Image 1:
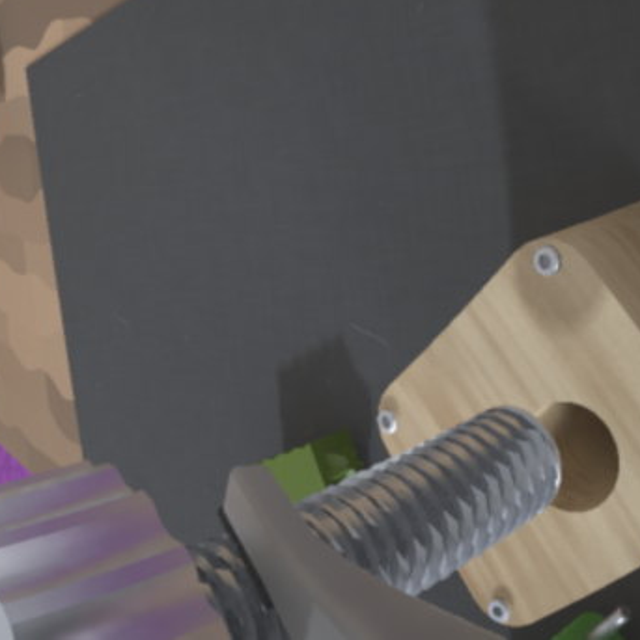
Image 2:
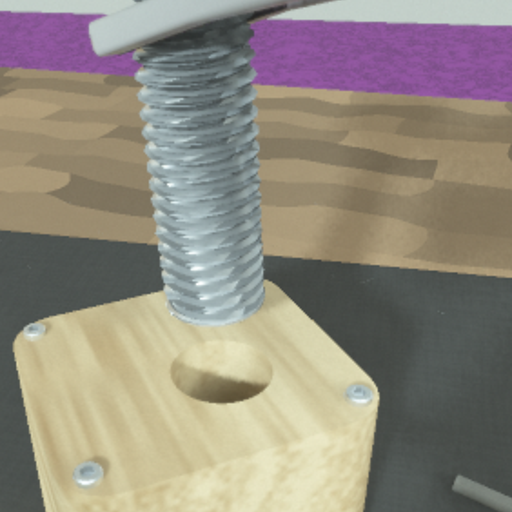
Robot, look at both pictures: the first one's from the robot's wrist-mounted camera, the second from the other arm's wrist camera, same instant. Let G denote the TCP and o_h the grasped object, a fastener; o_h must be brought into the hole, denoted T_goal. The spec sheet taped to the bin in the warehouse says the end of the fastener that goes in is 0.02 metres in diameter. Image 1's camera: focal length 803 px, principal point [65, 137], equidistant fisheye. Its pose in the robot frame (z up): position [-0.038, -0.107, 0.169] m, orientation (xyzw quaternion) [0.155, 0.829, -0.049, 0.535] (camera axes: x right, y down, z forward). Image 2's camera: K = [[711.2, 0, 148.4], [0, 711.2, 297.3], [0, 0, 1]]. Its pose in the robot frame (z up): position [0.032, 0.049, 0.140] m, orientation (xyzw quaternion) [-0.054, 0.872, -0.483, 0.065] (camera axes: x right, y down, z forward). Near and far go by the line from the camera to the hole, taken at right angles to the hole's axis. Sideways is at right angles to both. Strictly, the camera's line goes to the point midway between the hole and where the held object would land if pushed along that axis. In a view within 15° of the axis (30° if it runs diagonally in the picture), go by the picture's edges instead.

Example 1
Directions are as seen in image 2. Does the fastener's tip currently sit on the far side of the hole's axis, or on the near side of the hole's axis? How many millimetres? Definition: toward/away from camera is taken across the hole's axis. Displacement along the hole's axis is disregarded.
Far side, 5.0 mm
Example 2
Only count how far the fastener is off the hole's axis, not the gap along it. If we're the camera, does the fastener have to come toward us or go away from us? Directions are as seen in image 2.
toward us
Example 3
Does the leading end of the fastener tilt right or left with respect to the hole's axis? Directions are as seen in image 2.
Right
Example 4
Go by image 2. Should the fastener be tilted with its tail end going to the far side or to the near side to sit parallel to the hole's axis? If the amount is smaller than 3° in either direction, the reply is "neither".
neither
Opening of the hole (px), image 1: [568, 458]
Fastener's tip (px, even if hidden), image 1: [515, 459]
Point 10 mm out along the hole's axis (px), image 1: [537, 480]
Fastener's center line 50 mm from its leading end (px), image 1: [264, 595]
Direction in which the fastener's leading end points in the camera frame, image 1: [0.92, -0.13, 0.38]
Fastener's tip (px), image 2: [215, 300]
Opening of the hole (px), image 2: [221, 370]
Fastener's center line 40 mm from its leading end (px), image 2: [197, 101]
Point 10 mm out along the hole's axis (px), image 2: [220, 329]
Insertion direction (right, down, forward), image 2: [0.06, 0.85, 0.53]
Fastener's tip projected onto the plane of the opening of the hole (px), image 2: [216, 355]
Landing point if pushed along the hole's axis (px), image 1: [557, 431]
